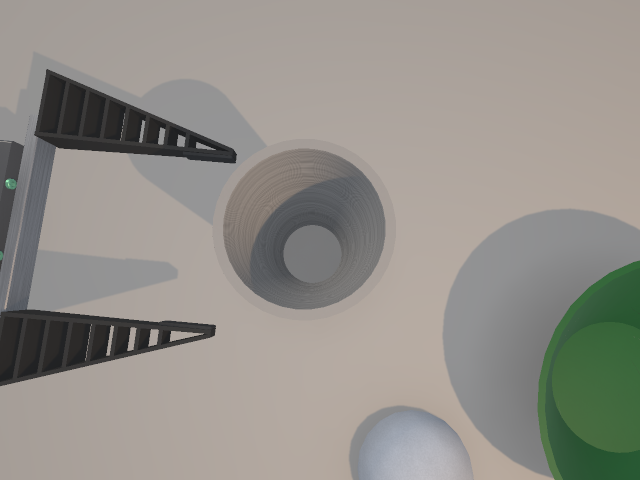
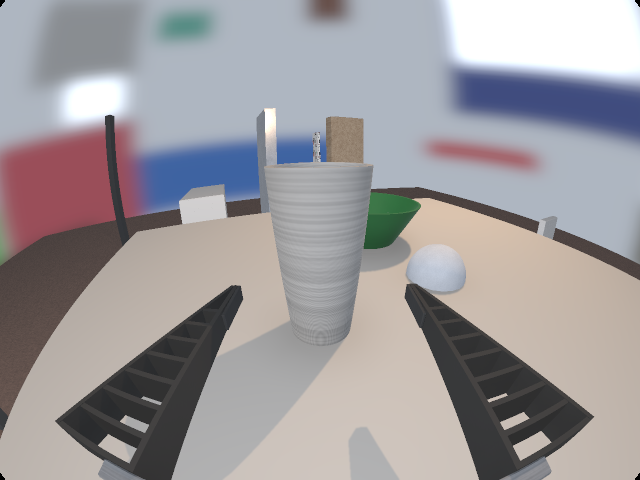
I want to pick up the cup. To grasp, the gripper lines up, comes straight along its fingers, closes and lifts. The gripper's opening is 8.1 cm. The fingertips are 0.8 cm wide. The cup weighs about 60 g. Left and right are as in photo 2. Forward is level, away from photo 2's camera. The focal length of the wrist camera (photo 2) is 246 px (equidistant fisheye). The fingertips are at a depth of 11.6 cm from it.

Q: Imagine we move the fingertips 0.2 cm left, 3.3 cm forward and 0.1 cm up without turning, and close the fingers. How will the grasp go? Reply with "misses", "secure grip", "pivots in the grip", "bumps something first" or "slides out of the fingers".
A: secure grip

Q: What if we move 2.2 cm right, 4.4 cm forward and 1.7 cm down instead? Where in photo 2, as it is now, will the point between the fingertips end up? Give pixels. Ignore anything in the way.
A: (355, 278)

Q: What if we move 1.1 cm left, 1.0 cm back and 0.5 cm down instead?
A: (299, 314)

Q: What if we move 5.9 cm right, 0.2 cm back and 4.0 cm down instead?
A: (423, 346)

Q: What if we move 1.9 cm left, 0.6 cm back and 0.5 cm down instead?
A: (284, 310)

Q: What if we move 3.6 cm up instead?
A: (323, 221)

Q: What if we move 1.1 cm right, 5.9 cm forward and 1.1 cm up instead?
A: (338, 231)

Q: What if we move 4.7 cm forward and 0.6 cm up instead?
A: (322, 245)
